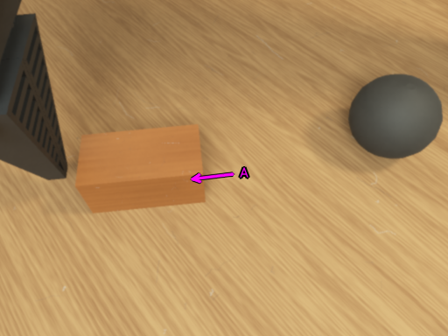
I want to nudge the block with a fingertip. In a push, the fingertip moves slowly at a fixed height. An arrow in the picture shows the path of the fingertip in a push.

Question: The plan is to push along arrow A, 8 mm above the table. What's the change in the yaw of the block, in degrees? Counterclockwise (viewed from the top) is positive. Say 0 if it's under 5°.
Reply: 0
